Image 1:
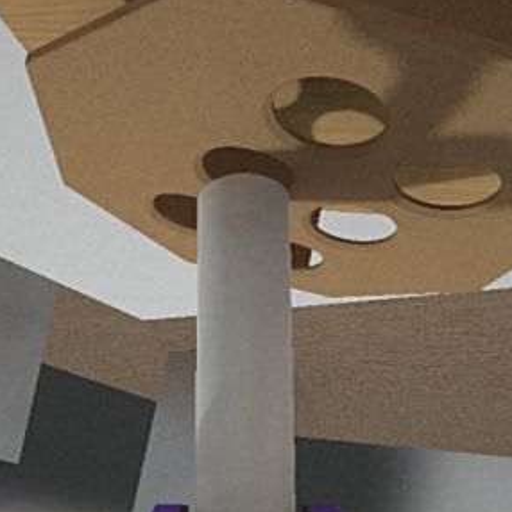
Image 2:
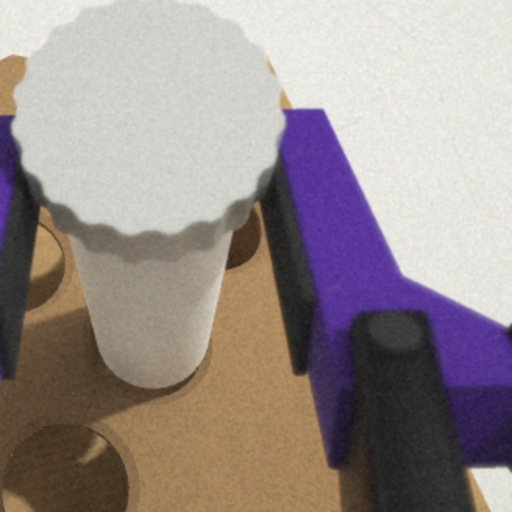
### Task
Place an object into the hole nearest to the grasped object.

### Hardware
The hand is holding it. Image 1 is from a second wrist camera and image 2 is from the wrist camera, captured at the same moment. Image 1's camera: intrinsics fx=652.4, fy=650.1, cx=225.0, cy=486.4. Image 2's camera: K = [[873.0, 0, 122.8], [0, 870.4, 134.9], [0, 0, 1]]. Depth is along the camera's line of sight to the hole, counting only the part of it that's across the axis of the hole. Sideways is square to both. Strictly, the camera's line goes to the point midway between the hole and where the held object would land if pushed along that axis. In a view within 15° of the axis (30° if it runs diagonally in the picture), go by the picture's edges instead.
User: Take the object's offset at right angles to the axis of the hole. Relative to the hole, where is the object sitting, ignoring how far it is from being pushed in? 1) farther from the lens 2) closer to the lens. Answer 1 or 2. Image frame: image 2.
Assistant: 2

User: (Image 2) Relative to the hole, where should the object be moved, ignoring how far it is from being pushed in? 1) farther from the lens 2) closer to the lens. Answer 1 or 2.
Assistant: 1

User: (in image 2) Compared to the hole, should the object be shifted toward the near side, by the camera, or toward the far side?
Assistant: Toward the far side, 1.0 mm.

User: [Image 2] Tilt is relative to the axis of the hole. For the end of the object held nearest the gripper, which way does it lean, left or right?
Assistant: left

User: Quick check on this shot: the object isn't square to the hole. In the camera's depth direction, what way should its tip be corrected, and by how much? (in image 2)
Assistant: Toward the camera, 13°
